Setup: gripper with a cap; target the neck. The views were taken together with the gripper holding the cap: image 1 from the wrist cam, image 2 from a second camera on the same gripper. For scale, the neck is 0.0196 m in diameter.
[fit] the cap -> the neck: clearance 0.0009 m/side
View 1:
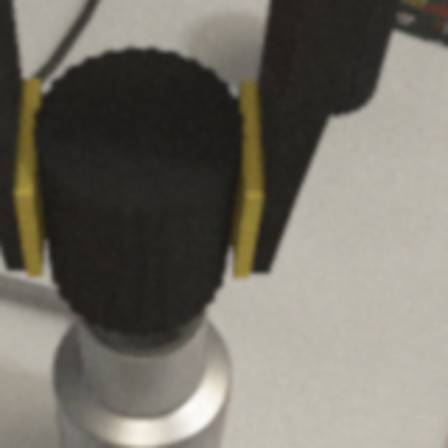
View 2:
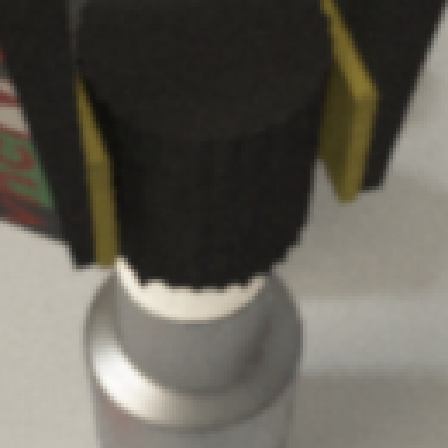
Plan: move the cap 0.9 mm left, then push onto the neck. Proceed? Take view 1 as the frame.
Not yet. That move goes the wrong way. Move the cap 0.9 mm right. Then slide it straight on.
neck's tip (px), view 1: (143, 303)
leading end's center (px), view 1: (138, 259)
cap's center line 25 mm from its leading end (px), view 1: (138, 141)
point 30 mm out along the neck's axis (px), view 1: (146, 175)
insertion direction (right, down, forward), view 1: [0.01, 0.48, 0.88]
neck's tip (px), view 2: (193, 253)
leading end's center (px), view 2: (201, 198)
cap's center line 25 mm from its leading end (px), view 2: (204, 56)
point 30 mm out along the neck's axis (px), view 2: (194, 99)
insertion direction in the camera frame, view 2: [0.00, 0.46, 0.89]
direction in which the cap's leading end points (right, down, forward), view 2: [0.00, 0.46, 0.89]
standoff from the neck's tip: 11.4 mm
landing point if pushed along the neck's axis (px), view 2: (200, 251)
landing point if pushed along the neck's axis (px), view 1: (137, 303)

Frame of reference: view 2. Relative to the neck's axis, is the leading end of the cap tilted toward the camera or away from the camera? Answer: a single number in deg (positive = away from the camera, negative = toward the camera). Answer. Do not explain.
0

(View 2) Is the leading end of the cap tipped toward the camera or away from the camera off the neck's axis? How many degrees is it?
0°
